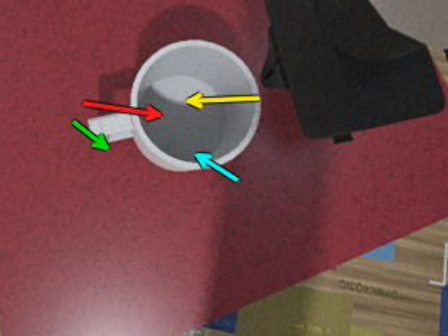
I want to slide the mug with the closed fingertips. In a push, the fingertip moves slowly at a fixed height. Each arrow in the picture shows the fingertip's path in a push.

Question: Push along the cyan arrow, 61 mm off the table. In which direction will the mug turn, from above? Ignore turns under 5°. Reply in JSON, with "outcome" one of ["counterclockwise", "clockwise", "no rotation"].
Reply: {"outcome": "clockwise"}
